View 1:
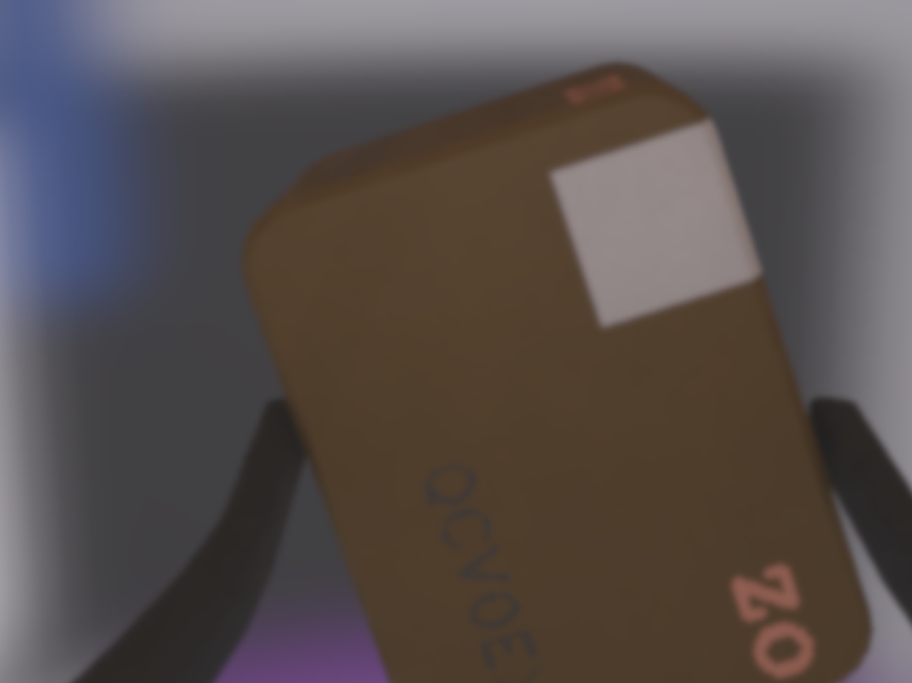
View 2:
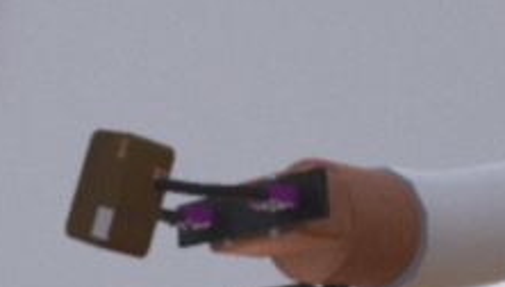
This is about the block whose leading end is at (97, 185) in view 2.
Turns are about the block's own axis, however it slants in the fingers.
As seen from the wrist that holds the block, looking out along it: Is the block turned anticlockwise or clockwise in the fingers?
anticlockwise
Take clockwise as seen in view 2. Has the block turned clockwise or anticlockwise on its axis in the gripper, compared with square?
clockwise
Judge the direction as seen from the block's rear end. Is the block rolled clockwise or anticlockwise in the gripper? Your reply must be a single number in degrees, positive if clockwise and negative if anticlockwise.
-18
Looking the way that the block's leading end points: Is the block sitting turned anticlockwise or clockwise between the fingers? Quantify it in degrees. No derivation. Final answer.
anticlockwise, 18°
